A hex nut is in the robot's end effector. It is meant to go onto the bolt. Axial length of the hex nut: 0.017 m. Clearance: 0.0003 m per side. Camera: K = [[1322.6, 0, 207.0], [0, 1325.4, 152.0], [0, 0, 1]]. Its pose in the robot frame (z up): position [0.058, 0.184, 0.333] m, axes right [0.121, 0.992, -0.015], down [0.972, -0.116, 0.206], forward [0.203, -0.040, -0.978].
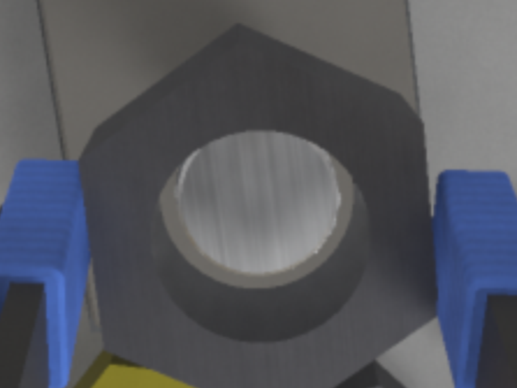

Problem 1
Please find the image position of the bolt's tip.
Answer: (257, 199)

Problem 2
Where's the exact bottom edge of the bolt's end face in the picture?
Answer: (256, 272)

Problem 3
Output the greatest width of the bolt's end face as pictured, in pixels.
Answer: 152 px

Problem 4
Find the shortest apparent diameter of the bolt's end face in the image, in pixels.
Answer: 147 px

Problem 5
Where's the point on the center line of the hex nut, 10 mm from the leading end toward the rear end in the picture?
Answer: (258, 219)

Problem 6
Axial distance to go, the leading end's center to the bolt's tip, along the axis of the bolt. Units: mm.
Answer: Unclear from nearly end-on: about 6 to 23 mm. A look from the side would help.

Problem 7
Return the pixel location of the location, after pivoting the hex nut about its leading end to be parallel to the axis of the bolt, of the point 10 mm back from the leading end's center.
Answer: (258, 219)

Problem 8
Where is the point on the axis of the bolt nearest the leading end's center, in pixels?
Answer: (260, 236)

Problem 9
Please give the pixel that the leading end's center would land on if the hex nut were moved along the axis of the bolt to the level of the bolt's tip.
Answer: (253, 162)

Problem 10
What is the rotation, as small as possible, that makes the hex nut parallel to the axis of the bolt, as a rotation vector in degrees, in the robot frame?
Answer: [0, 0, 0]

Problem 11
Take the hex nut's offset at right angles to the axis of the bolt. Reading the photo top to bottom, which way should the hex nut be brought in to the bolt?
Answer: Toward the bottom

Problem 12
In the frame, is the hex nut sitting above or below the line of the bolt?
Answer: Above

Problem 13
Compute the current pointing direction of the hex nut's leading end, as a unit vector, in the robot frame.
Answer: [0.00, 0.00, -1.00]

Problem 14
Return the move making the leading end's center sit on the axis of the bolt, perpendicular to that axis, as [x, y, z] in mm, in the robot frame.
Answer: [4.5, -0.1, 0.0]

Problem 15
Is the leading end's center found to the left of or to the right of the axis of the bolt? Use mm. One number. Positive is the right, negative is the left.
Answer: -0.4

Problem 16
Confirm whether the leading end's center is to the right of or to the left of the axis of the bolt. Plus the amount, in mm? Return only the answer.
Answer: Left, 0.4 mm
